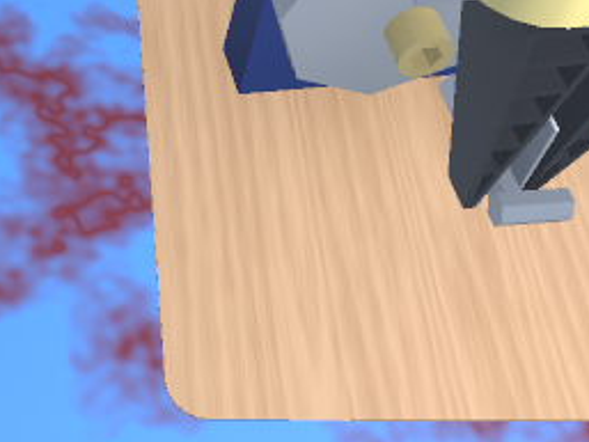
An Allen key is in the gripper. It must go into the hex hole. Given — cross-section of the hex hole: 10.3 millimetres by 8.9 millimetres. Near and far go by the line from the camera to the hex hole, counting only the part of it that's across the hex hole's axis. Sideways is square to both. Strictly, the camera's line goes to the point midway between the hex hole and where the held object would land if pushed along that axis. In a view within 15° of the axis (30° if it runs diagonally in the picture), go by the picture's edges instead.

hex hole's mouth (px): (426, 57)
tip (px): (452, 82)
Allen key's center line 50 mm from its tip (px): (516, 218)
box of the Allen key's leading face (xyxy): [439, 74, 465, 91]
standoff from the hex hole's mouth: 12 mm
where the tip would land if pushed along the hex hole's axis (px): (438, 52)
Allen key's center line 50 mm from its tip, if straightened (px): (520, 224)
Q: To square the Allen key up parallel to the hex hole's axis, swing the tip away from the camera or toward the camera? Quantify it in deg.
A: toward, 4.3°
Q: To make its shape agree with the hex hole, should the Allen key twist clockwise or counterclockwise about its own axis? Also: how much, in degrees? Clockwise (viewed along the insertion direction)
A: Unclear from this view: somewhere between 18.0° clockwise and 11.0° counterclockwise. I'd look again from closer, or from another side.
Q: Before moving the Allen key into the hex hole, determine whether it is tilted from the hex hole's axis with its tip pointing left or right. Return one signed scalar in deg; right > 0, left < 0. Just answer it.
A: 0.3
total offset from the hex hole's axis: 4 mm
